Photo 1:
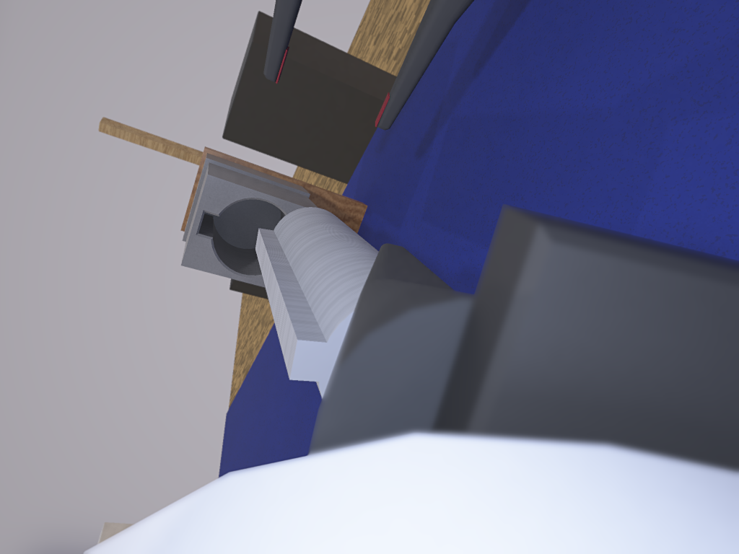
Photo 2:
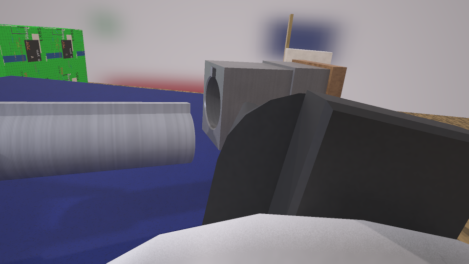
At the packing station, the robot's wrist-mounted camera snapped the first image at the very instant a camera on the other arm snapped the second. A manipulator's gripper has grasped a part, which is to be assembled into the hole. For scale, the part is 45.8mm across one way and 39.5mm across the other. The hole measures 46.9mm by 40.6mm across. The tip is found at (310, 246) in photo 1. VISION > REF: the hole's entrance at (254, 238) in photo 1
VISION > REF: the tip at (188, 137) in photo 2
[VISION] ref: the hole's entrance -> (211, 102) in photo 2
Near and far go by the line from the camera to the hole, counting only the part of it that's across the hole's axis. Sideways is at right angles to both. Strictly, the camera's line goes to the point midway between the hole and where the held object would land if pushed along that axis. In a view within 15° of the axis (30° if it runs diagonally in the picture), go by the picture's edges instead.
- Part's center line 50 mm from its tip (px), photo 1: (330, 275)
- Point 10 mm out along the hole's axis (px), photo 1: (255, 243)
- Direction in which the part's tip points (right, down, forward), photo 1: [-0.28, -0.30, 0.91]
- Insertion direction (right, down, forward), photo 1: [-0.29, -0.33, 0.90]
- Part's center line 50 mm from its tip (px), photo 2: (116, 140)
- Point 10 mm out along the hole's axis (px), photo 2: (199, 103)
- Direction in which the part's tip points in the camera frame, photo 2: [0.91, -0.04, 0.40]
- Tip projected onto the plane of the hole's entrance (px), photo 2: (213, 135)
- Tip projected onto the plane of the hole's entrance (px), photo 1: (303, 237)

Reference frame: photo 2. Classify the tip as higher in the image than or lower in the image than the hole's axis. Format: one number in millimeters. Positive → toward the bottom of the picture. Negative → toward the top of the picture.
26

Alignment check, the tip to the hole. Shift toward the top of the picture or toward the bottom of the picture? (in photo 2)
Up

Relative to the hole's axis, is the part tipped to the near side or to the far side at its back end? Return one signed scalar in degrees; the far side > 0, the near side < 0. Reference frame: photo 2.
-2

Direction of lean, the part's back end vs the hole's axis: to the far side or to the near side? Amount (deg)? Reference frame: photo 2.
Near side, 2°

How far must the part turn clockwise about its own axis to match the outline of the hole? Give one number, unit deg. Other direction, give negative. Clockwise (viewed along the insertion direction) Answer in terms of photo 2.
8

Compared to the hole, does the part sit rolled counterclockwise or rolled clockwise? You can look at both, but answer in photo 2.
Counterclockwise
